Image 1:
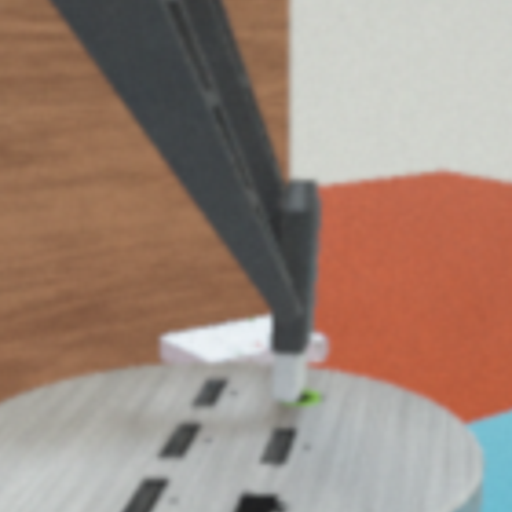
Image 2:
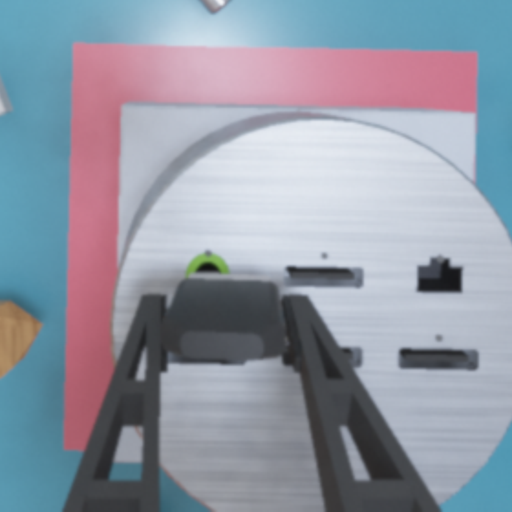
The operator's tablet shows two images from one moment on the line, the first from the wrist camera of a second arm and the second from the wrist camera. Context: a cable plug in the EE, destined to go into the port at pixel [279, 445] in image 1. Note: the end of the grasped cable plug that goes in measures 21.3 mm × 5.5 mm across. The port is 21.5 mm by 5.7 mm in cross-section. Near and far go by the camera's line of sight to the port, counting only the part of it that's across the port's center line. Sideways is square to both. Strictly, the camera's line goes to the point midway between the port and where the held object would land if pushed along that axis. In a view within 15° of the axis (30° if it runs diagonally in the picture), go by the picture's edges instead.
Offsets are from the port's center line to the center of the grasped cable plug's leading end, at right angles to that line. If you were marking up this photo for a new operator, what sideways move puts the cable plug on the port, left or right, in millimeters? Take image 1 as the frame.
Left, 2.0 mm

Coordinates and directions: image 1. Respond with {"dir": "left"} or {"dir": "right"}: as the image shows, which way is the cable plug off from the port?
{"dir": "right"}

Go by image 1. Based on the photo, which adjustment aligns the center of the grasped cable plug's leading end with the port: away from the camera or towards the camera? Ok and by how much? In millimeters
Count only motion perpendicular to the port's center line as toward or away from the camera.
towards, 25.4 mm

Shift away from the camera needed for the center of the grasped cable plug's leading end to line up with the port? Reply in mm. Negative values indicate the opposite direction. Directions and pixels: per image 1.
-25.4

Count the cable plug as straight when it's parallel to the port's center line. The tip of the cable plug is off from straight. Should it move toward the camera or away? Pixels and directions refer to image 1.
away

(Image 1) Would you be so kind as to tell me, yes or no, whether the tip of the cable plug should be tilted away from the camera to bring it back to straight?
Yes
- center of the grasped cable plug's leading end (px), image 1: [288, 391]
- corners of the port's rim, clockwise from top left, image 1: [273, 427], [299, 428], [285, 466], [257, 464]
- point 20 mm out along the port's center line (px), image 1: [279, 354]
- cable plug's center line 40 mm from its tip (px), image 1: [300, 216]
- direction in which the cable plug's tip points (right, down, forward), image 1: [-0.07, 0.98, 0.19]
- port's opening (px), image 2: [323, 276]
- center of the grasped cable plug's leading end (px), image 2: [229, 284]
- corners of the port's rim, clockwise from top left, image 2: [283, 265], [364, 267], [364, 288], [283, 286]
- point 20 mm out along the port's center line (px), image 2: [343, 300]
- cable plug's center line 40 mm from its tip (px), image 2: [223, 332]
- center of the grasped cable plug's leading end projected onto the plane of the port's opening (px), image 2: [228, 281]
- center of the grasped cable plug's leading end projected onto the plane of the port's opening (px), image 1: [288, 404]

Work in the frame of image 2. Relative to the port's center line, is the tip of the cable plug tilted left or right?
right
